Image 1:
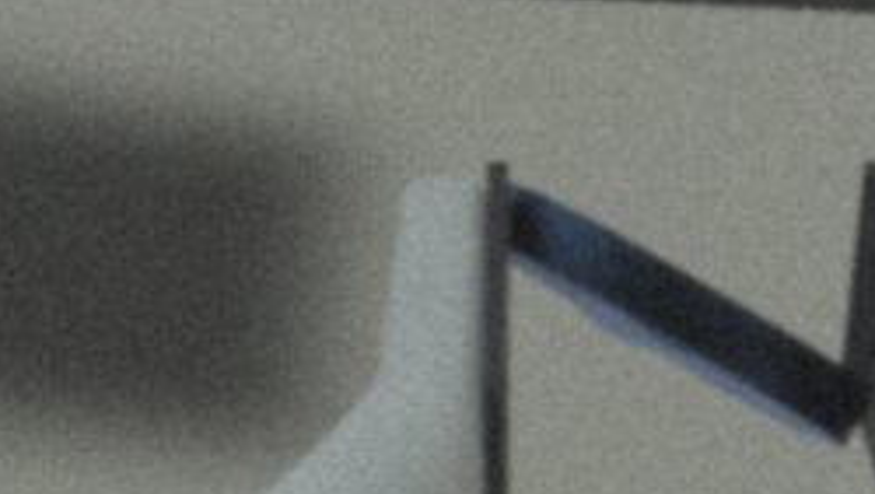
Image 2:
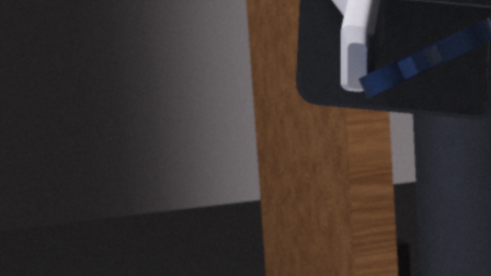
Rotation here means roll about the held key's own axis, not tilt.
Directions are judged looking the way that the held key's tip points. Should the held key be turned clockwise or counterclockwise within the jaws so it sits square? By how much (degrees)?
Counterclockwise, 30°
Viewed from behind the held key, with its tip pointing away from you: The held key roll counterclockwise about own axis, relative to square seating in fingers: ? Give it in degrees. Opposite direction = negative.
-30
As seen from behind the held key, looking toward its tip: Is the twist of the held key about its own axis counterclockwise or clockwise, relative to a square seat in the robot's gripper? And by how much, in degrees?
Clockwise, 30°
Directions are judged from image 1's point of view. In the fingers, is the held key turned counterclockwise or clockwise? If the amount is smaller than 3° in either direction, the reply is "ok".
Clockwise
